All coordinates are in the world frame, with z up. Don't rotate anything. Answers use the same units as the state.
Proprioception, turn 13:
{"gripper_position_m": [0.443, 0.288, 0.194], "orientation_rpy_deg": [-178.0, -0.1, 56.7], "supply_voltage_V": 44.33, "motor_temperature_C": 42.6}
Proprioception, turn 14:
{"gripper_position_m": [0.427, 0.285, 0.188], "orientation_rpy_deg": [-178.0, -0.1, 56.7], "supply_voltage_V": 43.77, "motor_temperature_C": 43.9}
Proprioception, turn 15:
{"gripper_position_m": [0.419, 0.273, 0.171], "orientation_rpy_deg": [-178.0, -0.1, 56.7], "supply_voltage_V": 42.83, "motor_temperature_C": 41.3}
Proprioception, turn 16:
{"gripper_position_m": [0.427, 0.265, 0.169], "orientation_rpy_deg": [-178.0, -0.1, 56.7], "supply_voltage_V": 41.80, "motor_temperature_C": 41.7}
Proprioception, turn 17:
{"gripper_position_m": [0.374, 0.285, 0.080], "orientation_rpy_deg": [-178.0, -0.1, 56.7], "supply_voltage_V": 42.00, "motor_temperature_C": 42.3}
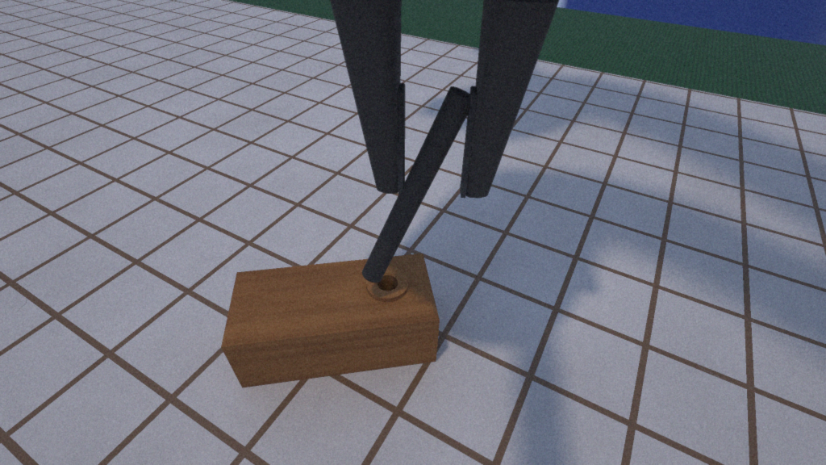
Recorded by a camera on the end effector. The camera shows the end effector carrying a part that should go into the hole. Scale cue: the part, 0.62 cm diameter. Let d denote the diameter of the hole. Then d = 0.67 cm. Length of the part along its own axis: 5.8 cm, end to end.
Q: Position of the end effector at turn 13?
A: [0.443, 0.288, 0.194]
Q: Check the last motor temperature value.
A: 42.3 C
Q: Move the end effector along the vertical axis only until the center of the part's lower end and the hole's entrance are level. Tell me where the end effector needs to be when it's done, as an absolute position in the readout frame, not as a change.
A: [0.374, 0.285, 0.071]
